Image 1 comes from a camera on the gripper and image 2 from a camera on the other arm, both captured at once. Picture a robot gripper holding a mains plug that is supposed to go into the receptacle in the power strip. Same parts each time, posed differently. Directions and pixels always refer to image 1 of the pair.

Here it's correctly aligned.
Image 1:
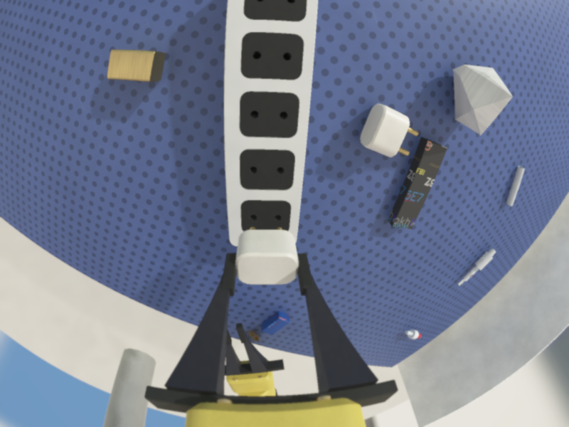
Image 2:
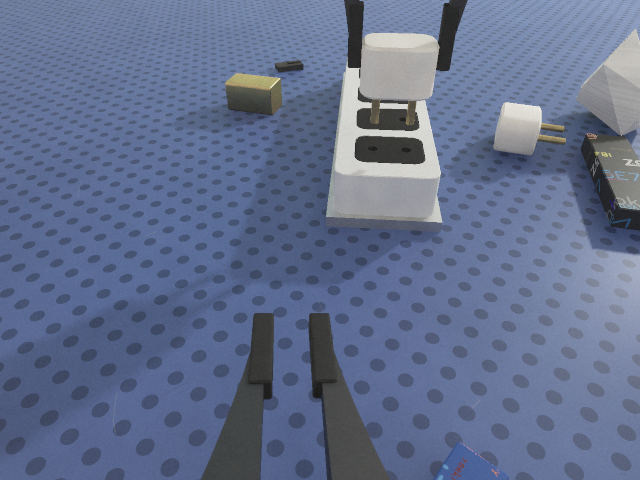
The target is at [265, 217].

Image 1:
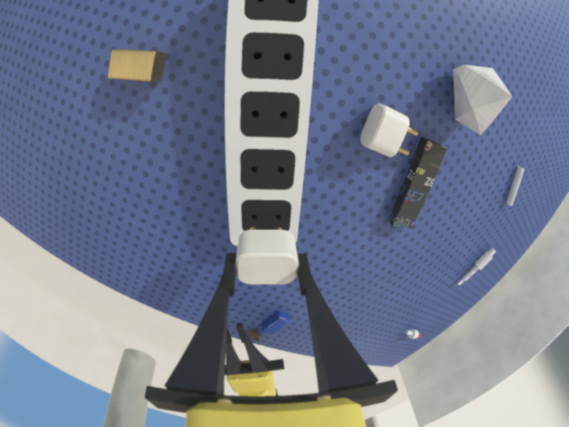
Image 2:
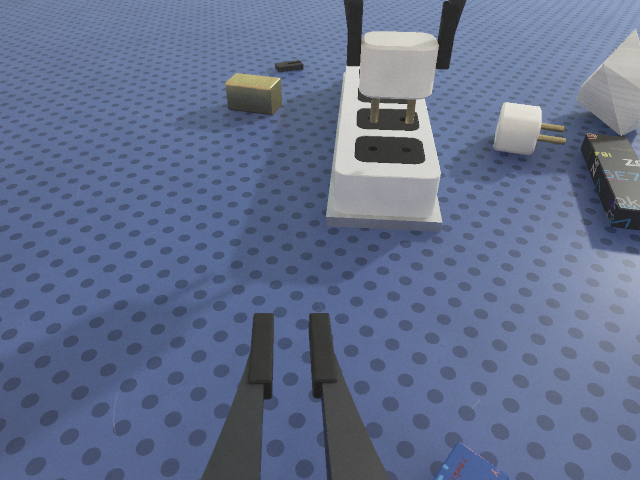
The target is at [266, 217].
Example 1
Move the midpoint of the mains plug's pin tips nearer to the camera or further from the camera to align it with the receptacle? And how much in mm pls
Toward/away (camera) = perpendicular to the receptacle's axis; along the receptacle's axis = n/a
0.0 mm
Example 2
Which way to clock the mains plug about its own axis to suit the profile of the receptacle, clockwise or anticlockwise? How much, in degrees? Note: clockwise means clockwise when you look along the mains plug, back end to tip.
0.0°
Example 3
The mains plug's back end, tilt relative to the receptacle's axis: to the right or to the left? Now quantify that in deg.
left, 0.1°
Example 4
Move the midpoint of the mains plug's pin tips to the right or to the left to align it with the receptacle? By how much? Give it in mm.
right, 0.3 mm

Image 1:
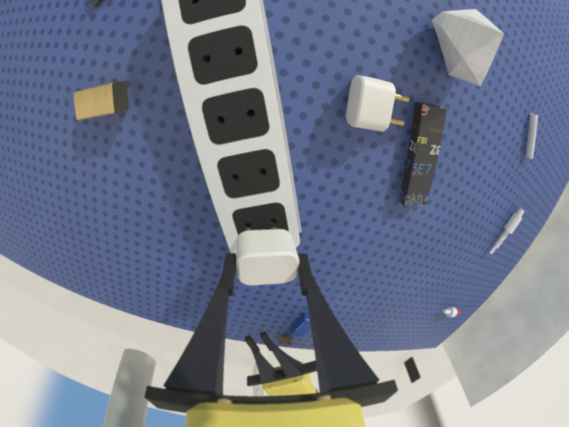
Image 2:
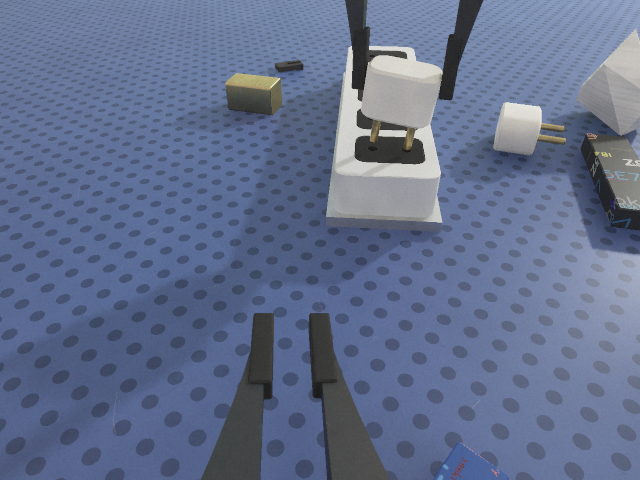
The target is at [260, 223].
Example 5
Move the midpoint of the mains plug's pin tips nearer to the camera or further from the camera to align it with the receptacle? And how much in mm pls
nearer, 2.5 mm
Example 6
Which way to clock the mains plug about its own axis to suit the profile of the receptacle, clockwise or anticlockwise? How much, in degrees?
anticlockwise, 12.5°
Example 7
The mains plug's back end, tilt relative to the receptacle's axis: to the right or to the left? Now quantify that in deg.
right, 5.1°
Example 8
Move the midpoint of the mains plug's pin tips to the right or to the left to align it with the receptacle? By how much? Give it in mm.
left, 0.5 mm

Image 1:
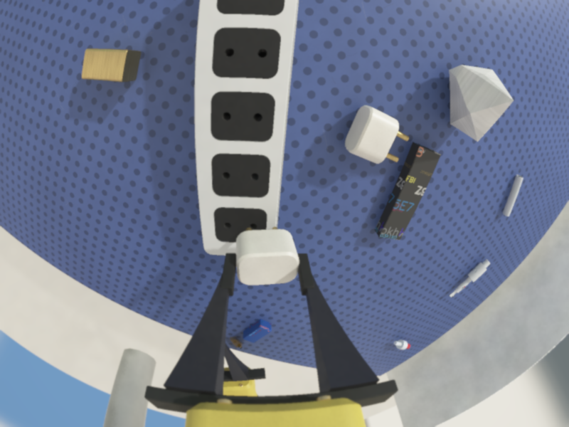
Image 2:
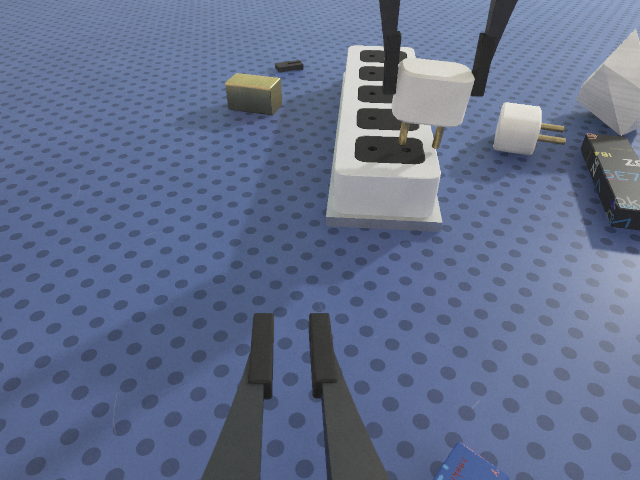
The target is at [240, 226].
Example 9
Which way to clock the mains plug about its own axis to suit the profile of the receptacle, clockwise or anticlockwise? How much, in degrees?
clockwise, 1.6°
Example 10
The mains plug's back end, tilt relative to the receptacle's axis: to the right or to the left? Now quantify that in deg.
right, 5.0°
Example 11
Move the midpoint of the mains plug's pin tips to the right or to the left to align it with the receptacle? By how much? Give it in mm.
left, 15.8 mm

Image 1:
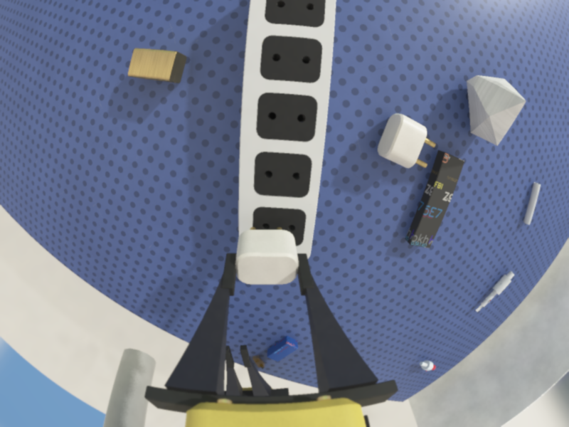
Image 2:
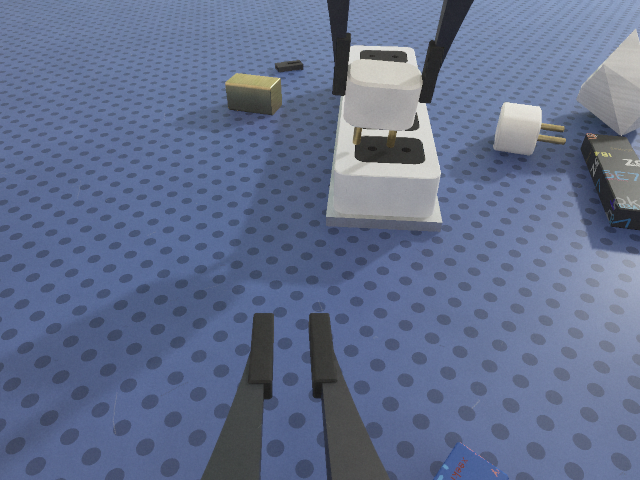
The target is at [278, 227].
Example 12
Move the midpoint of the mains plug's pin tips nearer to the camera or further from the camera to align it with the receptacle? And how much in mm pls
nearer, 0.7 mm
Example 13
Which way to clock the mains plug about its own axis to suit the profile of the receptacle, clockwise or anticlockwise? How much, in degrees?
clockwise, 1.1°
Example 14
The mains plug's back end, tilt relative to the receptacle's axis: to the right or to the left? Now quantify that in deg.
right, 3.9°
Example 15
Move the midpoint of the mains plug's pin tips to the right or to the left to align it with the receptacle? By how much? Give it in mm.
right, 9.3 mm
